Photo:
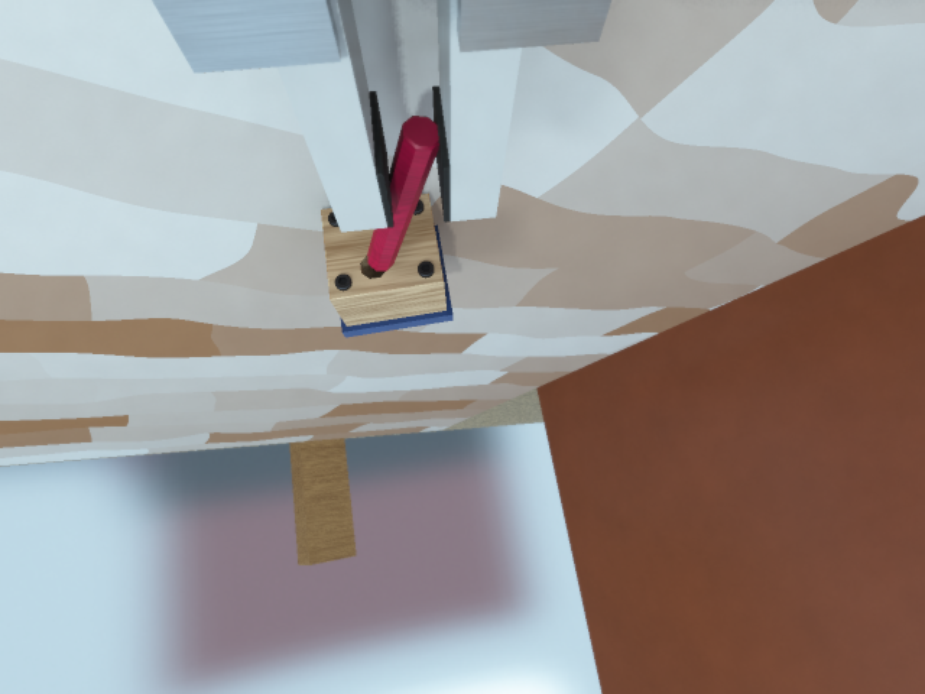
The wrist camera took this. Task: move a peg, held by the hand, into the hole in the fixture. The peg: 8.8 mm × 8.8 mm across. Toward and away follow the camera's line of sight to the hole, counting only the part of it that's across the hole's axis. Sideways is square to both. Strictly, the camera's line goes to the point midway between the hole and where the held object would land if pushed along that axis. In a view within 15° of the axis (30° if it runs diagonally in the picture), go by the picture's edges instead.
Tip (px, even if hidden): [380, 259]
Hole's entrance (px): [373, 266]
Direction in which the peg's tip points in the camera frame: [-0.28, 0.27, 0.92]
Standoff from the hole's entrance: 0.0042 m
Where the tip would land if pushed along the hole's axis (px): [382, 265]
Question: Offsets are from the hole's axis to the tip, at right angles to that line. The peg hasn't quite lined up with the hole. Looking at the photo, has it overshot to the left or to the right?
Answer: It has overshot to the right.
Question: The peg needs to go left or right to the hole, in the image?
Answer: Left
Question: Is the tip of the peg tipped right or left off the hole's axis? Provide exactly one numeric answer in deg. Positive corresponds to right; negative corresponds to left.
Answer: -15
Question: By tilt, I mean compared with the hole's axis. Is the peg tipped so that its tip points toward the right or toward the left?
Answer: Its tip points toward the left.
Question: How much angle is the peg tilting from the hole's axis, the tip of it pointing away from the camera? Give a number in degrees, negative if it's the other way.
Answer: 7
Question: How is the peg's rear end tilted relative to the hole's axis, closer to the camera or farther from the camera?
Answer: Closer
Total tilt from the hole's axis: 17°
